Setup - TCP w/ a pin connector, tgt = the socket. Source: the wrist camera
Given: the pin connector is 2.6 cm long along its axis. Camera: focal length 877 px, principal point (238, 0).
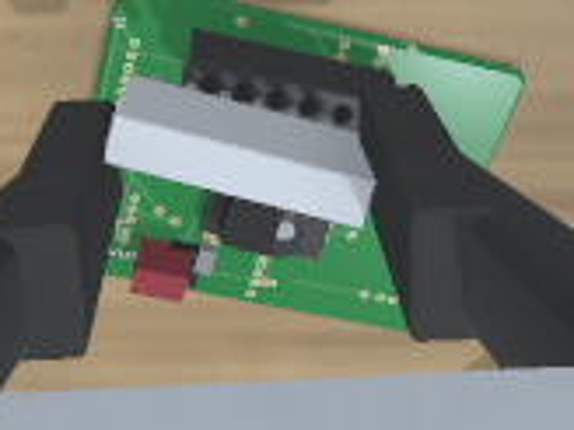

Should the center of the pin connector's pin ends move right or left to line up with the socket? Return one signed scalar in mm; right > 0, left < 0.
7.5

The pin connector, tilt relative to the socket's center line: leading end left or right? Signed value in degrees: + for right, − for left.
0

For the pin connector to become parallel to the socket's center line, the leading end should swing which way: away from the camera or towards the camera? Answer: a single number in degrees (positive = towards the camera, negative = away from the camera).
13

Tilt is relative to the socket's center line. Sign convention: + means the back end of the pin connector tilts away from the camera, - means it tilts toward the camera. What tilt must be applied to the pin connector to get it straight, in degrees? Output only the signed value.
+13

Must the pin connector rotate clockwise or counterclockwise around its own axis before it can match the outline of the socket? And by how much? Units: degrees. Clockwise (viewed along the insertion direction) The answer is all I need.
counterclockwise, 1°

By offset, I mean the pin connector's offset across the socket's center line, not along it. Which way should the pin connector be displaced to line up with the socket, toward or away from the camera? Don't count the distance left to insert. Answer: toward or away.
away

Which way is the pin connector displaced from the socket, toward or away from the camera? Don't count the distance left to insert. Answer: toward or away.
toward

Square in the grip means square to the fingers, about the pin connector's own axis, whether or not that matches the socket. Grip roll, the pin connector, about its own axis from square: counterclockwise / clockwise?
clockwise

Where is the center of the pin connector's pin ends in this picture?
(241, 102)

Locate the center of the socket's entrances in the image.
(292, 104)

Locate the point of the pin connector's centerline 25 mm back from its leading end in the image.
(239, 168)

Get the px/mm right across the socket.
6.8

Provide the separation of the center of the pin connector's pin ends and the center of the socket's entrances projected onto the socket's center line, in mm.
1.4 mm

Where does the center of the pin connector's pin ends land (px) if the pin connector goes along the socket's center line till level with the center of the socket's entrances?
(241, 97)

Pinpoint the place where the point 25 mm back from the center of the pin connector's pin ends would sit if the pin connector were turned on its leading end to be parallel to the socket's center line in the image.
(243, 209)

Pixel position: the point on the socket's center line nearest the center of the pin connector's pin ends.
(293, 109)
